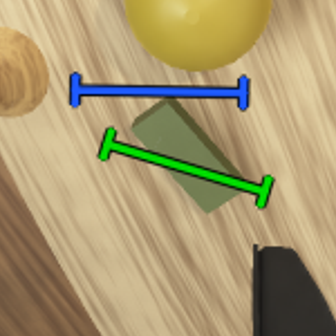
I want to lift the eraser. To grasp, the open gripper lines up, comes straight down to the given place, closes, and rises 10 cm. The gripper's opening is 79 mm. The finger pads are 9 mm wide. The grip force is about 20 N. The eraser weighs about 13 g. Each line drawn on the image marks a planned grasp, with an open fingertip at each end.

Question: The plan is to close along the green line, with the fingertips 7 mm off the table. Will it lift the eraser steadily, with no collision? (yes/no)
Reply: yes
